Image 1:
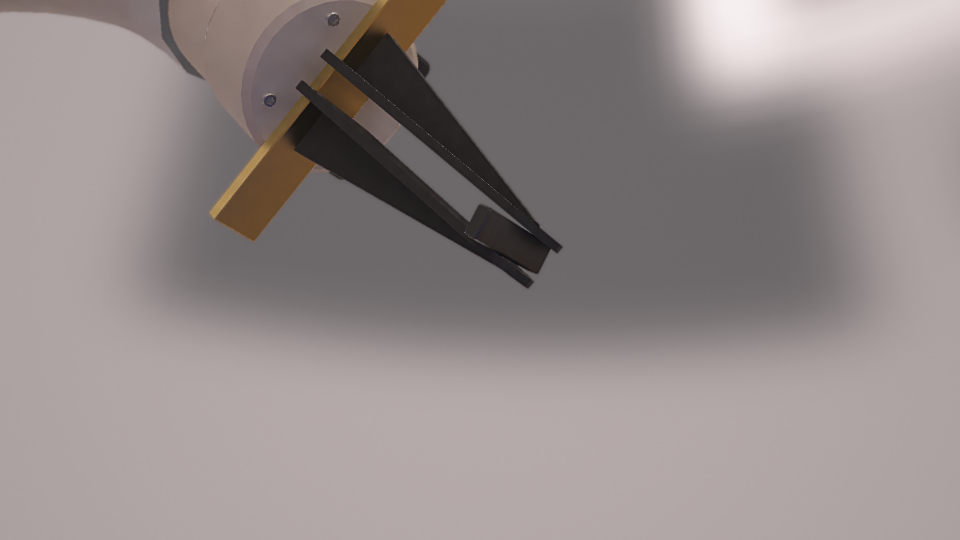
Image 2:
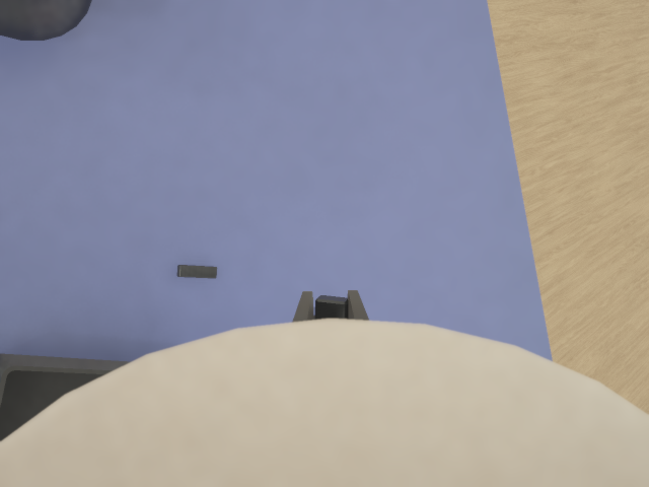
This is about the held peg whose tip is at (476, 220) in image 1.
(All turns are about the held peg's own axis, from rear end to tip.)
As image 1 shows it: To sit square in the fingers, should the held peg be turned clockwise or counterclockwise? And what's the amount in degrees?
clockwise, 13 degrees
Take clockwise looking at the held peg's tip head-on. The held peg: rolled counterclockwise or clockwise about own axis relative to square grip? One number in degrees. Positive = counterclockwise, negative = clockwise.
13
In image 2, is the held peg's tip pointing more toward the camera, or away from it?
away
